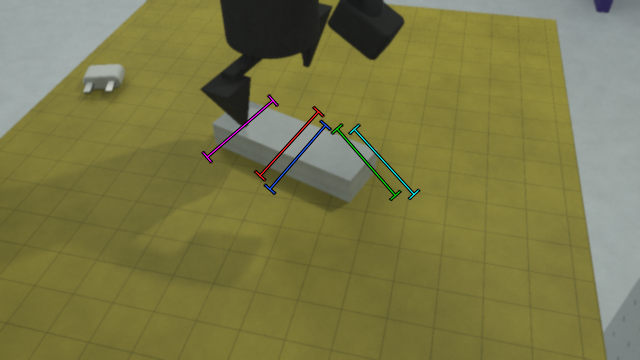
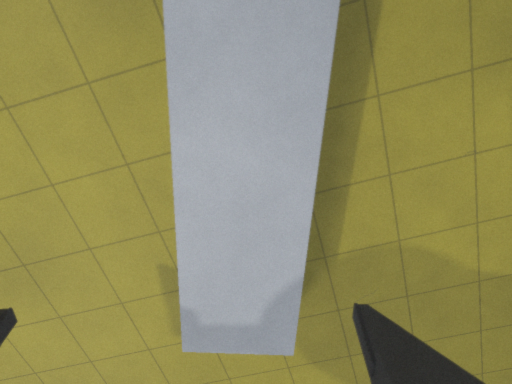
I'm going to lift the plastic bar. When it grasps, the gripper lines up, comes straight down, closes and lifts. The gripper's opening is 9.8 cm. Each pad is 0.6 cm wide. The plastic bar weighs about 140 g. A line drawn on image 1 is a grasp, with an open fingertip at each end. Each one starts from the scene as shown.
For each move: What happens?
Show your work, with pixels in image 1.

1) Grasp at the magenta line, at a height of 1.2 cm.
Open fingertips: (207, 157) and (272, 100)
Way in: clear.
The fingers overlap it by 1.2 cm from their tips.
Width at the pads: 4.4 cm
Once gripped, the pads press on it head-on.
Weight: about 140 g
Center of mass: (292, 146), 5.6 cm horizontally from the middle of where it's gripped
The pads can hold that.
Answer: It's held firmly, and lifts cleanly.

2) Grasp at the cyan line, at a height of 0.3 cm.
Open fingertips: (354, 129) and (414, 194)
Way in: clear.
Between the pads: nothing. They close 0.8 cm to the side of it.
Answer: The fingers miss it, and close on air.

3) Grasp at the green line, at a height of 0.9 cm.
Open fingertips: (337, 129) and (395, 195)
Way in: clear.
The fingers overlap it by 1.5 cm from their tips.
They meet a corner or a slope.
That's too steep for friction to hold.
Answer: It slips out as the fingers close.
